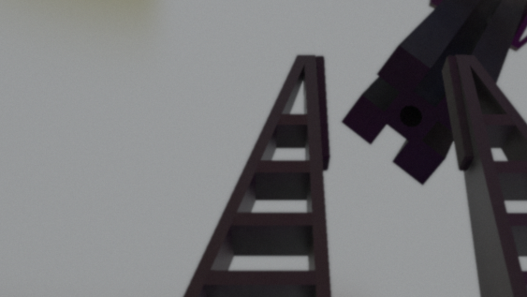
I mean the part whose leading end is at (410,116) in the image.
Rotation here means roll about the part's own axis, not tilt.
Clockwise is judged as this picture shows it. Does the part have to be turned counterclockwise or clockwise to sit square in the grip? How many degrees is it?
8° counterclockwise
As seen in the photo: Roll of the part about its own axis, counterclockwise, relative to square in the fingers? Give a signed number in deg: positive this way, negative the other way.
-8
